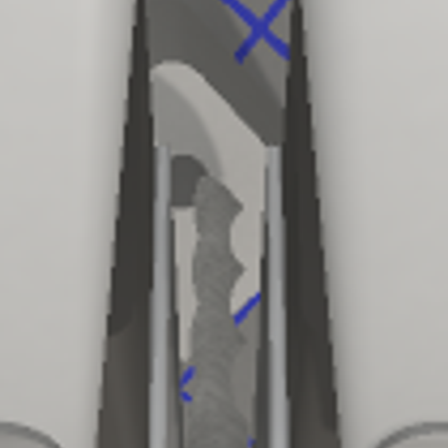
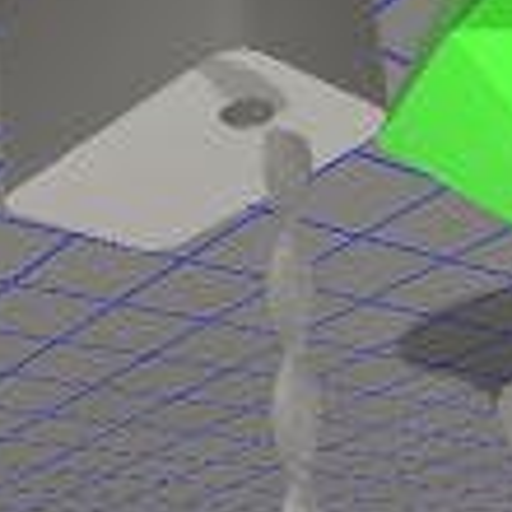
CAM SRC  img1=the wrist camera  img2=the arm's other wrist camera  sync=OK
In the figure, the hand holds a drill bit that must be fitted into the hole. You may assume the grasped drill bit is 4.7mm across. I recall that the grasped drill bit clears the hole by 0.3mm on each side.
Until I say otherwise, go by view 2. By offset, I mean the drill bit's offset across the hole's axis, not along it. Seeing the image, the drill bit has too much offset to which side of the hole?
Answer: The right
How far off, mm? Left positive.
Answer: -3.4 mm
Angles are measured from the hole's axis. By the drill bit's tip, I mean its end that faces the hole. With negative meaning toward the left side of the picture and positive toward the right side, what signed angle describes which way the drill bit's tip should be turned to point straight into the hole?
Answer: -4°
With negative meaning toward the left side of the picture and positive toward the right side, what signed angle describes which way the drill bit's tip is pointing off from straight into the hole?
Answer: +4°
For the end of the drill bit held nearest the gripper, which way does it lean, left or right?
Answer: left
